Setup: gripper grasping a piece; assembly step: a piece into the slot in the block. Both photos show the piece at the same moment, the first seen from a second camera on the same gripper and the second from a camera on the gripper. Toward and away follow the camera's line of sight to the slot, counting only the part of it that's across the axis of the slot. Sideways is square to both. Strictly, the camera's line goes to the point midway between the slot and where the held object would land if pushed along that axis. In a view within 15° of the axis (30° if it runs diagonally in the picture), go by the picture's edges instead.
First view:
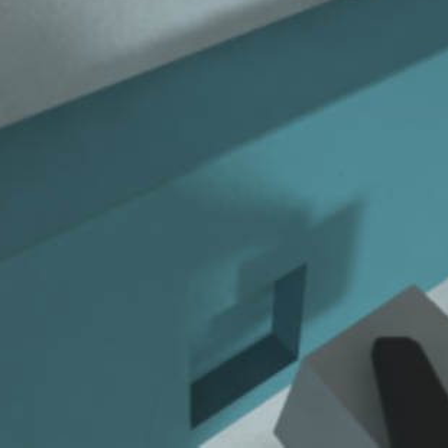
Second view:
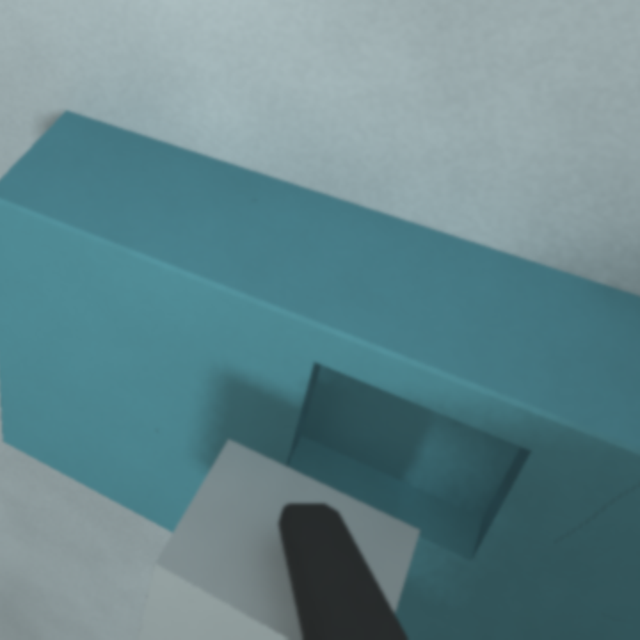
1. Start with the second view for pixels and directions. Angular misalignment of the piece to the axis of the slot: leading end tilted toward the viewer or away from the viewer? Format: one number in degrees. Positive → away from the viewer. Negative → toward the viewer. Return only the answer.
11
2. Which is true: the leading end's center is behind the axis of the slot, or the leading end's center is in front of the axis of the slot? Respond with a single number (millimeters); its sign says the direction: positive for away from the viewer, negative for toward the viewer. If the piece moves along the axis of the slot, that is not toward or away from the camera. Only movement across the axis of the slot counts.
5.9
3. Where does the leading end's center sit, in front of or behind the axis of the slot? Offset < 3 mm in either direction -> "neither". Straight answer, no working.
behind
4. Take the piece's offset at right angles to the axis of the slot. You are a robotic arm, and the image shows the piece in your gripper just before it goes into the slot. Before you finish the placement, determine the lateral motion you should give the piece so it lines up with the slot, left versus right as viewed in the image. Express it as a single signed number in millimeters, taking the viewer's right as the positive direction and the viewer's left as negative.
+6.3 mm
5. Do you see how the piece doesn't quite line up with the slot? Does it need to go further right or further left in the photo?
It needs to go further right.
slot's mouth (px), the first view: (248, 346)
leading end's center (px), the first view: (341, 359)
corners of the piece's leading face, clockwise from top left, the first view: (302, 357), (413, 283), (373, 360), (272, 432)
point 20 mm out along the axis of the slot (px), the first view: (344, 445)
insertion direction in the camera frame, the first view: [-0.53, -0.40, 0.75]
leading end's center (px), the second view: (298, 545)
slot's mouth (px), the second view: (394, 462)
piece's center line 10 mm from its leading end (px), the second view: (271, 606)
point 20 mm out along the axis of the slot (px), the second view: (343, 601)
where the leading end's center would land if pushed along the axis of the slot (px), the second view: (331, 465)
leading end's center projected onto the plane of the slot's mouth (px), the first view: (280, 303)
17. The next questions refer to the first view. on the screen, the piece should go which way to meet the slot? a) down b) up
a
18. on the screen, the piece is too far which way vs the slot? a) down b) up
b
